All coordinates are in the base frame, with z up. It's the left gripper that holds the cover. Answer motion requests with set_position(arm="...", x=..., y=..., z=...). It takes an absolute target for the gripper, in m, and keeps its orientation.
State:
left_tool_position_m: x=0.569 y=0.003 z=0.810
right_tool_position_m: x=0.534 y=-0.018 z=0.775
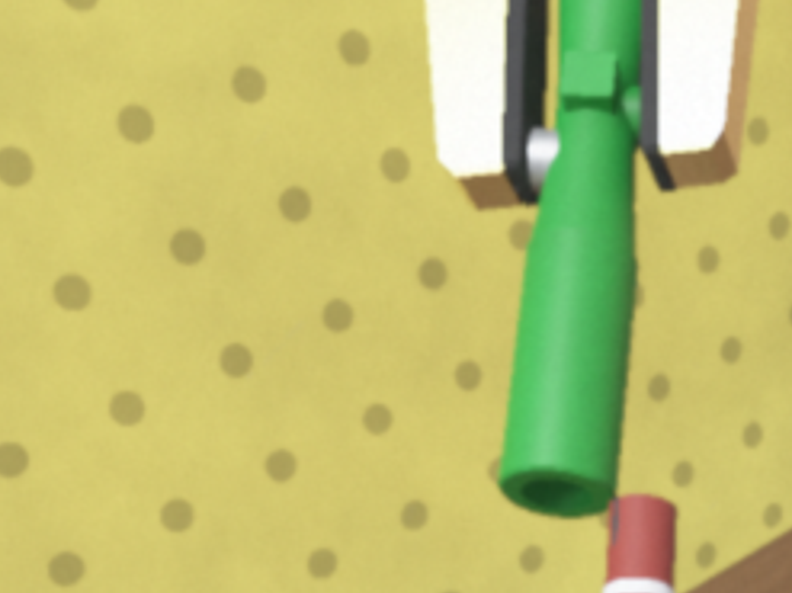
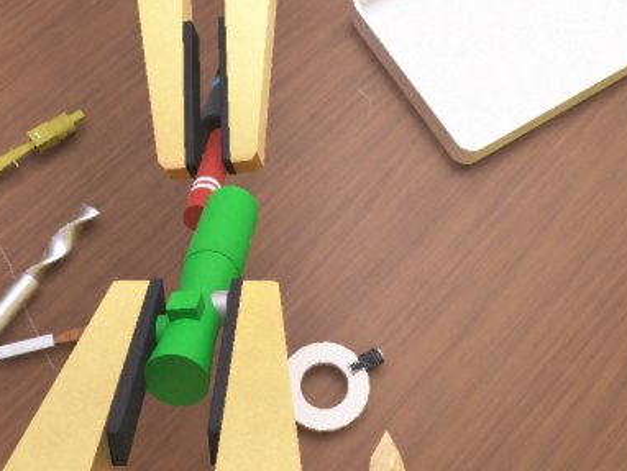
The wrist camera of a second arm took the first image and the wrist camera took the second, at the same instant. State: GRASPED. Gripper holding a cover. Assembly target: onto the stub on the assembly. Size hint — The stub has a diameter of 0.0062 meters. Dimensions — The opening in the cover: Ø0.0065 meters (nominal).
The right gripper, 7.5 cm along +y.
set_position(arm="right", x=0.534, y=0.057, z=0.775)
